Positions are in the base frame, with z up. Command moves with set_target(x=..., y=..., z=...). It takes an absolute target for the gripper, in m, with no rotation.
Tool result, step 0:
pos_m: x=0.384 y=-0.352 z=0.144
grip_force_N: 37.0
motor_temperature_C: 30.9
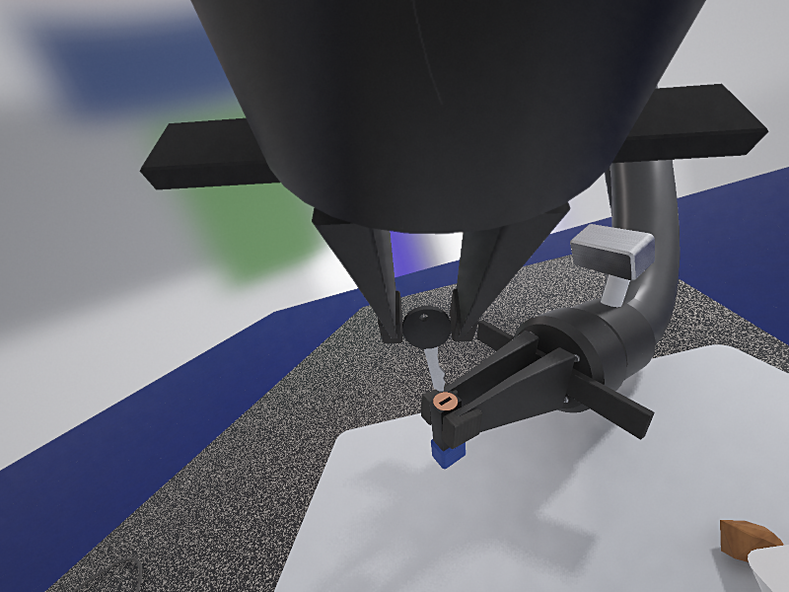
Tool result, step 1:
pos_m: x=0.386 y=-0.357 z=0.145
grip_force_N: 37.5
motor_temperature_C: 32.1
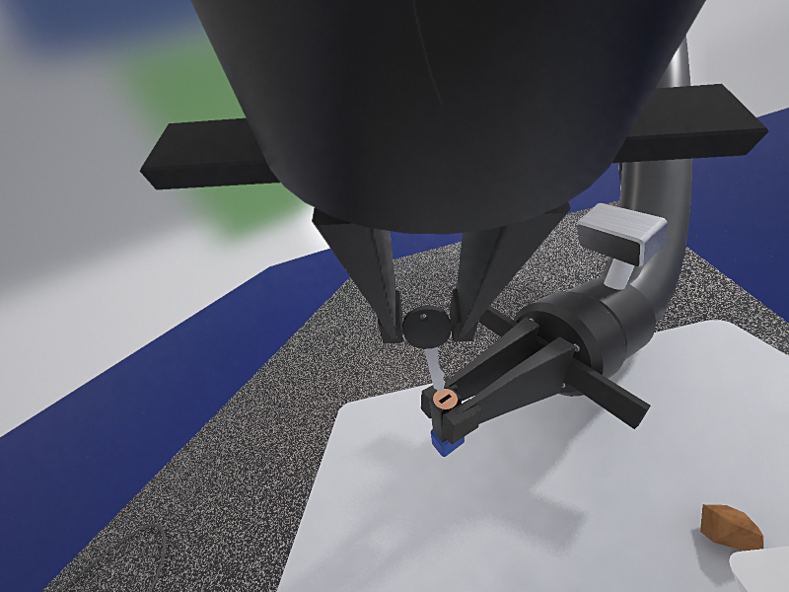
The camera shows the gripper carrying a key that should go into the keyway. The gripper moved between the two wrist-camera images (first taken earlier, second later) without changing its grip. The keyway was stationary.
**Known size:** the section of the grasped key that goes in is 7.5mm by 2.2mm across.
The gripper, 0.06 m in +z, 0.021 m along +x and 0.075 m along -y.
set_target(x=0.407, y=-0.432, z=0.205)

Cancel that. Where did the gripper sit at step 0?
x=0.384 y=-0.352 z=0.144

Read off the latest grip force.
37.5 N
